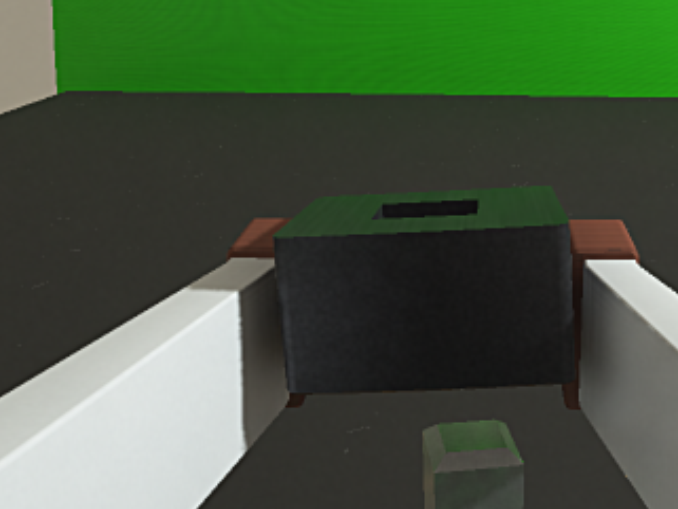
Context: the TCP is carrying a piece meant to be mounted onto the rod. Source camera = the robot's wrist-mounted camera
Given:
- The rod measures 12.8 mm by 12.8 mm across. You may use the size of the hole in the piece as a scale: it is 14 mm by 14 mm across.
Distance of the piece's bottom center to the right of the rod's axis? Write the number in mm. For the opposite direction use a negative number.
-5
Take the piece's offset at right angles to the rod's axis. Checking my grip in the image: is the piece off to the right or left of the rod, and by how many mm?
Left, 5 mm
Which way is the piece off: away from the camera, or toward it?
away
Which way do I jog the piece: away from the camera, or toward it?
toward
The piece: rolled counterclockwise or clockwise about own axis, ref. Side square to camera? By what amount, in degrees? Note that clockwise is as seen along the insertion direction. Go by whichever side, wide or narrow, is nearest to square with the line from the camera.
4° clockwise
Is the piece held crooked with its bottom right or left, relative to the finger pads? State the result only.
Right
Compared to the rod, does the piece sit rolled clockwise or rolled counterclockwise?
Clockwise
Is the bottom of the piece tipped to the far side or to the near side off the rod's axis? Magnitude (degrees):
7° to the near side
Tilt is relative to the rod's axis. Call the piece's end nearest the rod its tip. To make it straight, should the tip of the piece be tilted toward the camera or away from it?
The tip should be tilted 7° away from the camera.
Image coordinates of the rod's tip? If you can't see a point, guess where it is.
(471, 435)
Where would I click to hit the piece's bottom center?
(436, 349)
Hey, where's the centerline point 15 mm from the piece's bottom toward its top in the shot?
(429, 246)
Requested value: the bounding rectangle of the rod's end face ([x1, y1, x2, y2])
[437, 419, 507, 452]
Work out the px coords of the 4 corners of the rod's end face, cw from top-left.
(437, 424), (495, 419), (507, 447), (446, 452)
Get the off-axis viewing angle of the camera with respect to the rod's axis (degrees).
61
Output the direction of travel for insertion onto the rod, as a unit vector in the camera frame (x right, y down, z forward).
[0.00, 0.98, 0.18]
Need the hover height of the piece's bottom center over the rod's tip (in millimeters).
13
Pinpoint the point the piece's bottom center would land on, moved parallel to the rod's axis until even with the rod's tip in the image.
(437, 431)
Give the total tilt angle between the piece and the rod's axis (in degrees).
8
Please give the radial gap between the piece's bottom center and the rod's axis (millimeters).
5
